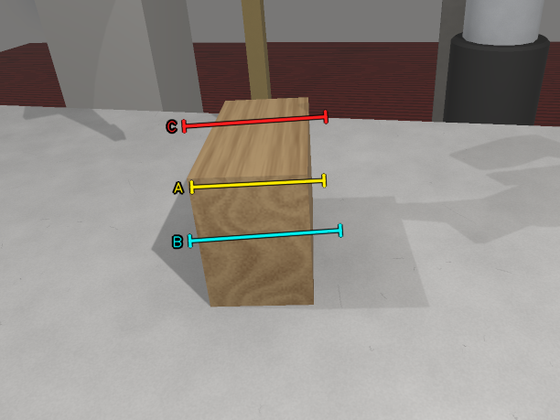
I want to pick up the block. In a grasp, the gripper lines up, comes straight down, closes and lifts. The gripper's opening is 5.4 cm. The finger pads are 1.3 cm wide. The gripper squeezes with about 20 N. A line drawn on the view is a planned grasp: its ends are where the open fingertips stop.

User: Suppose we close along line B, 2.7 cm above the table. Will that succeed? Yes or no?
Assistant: Yes
